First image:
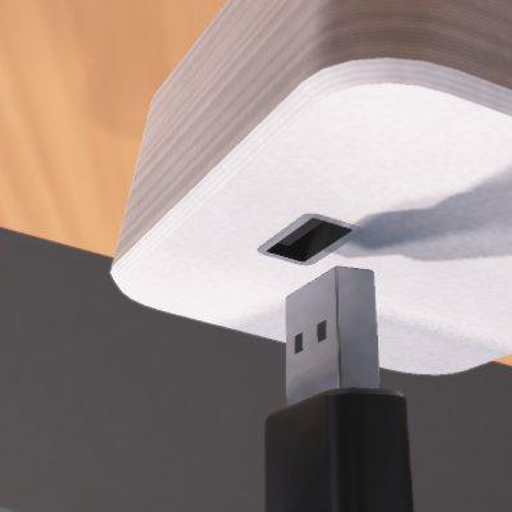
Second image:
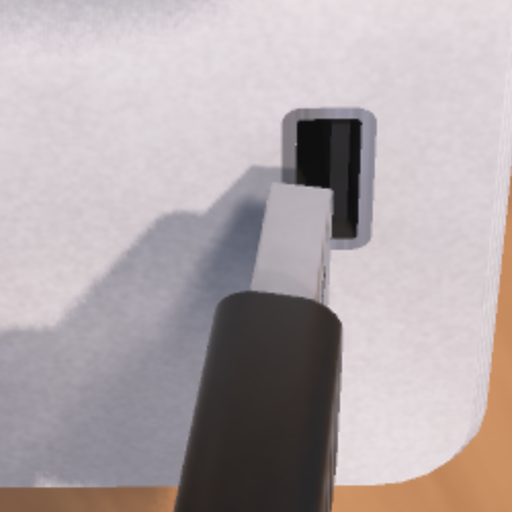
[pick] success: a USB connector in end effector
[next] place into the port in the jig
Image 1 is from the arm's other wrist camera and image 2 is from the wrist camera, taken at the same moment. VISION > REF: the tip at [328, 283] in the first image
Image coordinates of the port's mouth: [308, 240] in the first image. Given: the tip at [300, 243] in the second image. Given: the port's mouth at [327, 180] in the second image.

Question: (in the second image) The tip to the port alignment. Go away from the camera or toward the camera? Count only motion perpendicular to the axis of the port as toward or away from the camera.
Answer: toward

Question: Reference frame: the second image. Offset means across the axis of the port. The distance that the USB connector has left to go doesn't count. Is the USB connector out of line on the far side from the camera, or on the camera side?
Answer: On the far side from the camera, 1.5 mm.

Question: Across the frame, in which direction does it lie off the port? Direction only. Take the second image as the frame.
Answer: left

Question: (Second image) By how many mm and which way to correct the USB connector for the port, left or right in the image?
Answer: 2.3 mm right

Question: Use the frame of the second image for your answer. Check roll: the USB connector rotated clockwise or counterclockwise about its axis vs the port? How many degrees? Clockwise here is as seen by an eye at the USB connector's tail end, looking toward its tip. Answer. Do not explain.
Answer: clockwise, 1°

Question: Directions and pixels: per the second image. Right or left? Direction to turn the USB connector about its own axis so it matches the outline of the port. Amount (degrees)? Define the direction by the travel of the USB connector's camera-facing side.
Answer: left, 1°

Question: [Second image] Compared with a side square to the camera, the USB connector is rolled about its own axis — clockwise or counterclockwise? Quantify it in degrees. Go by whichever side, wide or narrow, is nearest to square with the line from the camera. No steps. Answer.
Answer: counterclockwise, 5°

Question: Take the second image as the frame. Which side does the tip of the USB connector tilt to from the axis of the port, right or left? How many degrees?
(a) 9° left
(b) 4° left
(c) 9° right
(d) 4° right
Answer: c

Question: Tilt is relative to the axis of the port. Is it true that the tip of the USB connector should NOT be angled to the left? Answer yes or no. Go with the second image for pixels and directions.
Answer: no
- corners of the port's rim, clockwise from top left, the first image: [265, 251], [312, 216], [354, 229], [303, 262]
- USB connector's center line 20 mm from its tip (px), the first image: [335, 494]
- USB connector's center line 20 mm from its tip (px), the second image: [260, 492]
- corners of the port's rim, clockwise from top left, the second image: [296, 118], [362, 118], [357, 238], [295, 239]
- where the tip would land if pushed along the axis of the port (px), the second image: [297, 196]
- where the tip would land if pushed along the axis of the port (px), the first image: [333, 241]
